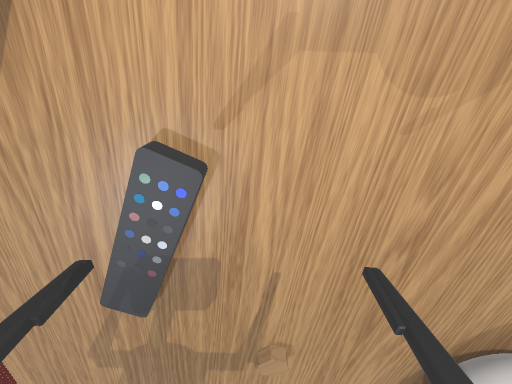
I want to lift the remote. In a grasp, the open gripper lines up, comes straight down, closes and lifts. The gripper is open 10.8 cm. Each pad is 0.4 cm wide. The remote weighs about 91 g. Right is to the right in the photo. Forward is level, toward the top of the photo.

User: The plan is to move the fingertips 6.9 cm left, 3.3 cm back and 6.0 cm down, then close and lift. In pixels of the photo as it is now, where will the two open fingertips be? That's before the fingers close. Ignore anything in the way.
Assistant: [70, 235] and [220, 239]

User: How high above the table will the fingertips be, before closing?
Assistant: 1.9 cm

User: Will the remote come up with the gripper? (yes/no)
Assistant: no

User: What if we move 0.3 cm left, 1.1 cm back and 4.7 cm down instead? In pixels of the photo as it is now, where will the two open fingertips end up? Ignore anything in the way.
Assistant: [146, 221] and [321, 225]
